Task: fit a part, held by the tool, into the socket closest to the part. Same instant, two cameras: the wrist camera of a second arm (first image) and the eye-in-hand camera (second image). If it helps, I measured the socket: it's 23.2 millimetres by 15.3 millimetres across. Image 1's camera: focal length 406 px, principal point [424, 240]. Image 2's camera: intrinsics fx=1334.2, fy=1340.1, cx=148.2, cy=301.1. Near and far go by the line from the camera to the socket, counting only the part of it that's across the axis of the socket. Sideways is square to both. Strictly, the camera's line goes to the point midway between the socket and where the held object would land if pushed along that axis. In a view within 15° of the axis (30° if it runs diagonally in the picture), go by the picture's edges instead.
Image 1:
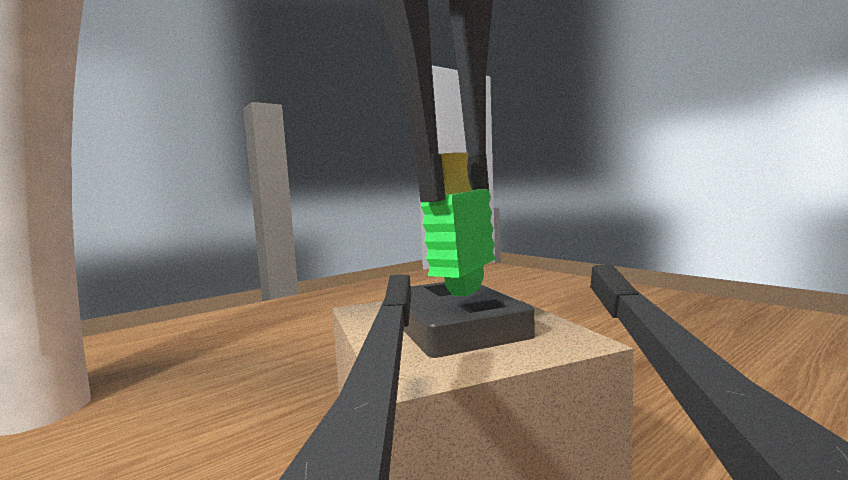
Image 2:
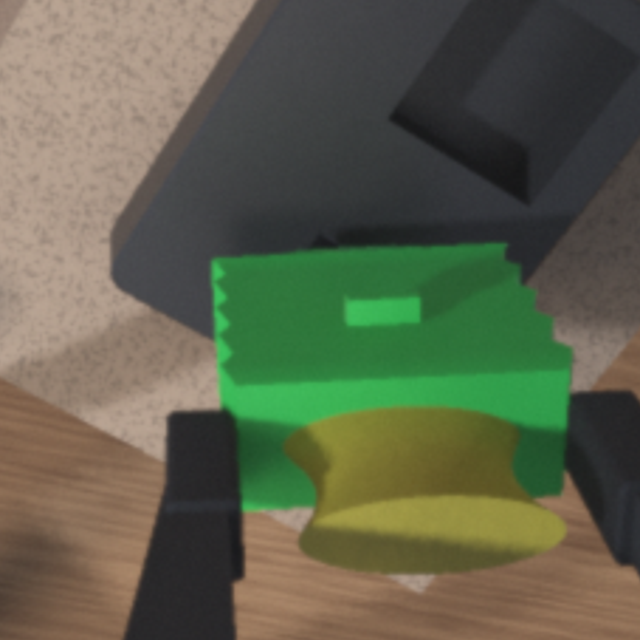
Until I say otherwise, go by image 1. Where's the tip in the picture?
[466, 292]
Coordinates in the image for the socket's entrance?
[483, 305]
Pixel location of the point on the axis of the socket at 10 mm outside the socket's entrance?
[483, 286]
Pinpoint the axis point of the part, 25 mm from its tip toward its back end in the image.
[461, 246]
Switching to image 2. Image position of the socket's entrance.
[353, 308]
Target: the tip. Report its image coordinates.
[346, 274]
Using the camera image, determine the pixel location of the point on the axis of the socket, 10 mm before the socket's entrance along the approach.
[364, 336]
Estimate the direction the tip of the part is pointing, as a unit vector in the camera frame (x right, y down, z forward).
[0.02, -0.39, 0.92]
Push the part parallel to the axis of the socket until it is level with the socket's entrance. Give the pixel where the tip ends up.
[339, 257]
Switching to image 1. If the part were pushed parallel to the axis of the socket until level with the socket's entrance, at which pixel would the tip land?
[466, 304]
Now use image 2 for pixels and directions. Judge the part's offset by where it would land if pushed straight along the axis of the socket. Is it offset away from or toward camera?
Toward
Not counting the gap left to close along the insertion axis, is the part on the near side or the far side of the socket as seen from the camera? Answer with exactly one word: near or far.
near
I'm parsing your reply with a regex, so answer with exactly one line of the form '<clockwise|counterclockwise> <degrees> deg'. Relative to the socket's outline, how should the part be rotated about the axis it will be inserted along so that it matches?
clockwise 35 deg
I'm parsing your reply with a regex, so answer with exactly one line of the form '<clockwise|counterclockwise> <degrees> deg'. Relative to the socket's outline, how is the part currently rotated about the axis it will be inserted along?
counterclockwise 35 deg
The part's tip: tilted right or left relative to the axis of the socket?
Right
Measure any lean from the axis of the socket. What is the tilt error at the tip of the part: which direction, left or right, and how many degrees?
Right, 2°
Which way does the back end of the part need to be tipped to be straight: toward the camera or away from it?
The back end needs to be tipped away from the camera.
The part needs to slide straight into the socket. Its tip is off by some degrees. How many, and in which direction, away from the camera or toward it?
3 degrees, away from the camera.
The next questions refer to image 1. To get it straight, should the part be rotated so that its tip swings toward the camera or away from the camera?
Toward the camera
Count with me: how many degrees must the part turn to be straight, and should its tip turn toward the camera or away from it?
2 degrees, toward the camera.
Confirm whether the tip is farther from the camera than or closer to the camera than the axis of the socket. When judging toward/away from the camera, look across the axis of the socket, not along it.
Farther
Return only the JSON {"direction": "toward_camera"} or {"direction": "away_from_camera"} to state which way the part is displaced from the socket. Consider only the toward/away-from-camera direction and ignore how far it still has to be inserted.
{"direction": "away_from_camera"}
